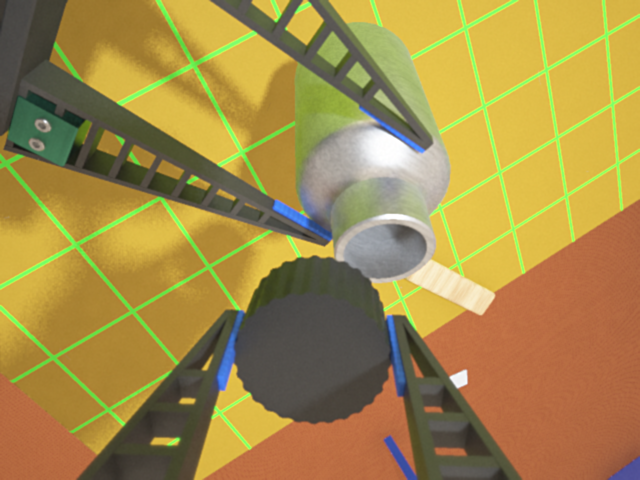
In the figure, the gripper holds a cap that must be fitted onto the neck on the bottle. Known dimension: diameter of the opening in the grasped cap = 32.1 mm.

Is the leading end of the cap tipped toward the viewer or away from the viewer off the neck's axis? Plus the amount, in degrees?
Away, 26.0°
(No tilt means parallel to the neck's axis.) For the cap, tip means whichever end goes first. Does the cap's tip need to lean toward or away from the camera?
It needs to lean toward the camera.
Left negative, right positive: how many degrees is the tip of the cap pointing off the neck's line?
2.1°
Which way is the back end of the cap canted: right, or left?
It's canted left.
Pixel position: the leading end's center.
(316, 316)
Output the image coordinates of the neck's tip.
(385, 253)
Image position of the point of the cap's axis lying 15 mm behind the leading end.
(312, 350)
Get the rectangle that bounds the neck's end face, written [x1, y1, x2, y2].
[336, 218, 434, 282]
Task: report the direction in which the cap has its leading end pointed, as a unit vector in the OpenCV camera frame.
[0.05, -0.37, 0.93]
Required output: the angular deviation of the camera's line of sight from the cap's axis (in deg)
31.6°
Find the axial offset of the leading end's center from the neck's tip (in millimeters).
21 mm
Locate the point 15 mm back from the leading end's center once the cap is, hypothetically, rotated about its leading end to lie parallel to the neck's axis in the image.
(318, 368)
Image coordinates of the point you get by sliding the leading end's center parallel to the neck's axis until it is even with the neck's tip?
(314, 256)
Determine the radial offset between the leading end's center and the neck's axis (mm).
21 mm
